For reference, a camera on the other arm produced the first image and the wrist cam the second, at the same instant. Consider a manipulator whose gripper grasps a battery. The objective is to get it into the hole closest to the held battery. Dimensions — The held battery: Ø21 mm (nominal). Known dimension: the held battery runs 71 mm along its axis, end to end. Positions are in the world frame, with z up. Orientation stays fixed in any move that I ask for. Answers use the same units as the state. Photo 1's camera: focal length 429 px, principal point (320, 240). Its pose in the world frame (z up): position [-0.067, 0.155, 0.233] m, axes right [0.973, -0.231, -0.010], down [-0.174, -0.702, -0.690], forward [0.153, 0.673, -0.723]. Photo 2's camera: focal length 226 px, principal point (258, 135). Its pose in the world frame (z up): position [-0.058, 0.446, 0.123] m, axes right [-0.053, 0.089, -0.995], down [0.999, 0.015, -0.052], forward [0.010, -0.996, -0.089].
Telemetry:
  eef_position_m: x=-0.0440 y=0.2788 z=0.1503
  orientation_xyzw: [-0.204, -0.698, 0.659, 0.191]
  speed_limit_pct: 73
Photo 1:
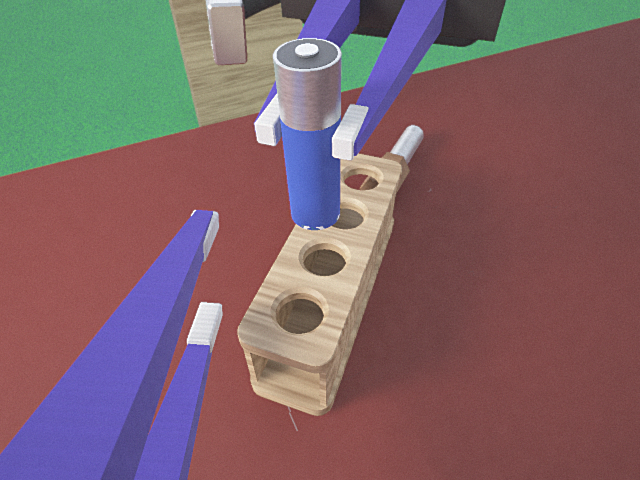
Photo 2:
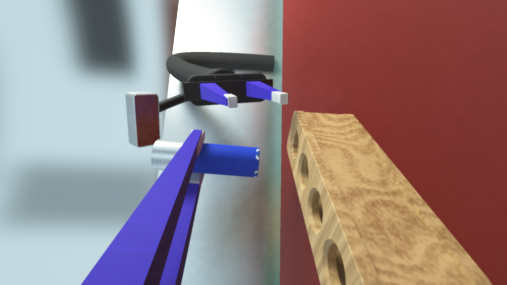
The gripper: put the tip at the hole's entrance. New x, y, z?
x=-0.0396 y=0.2808 z=0.1188
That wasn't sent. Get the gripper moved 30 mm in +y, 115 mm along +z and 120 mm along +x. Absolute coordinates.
x=0.0760 y=0.3088 z=0.2653
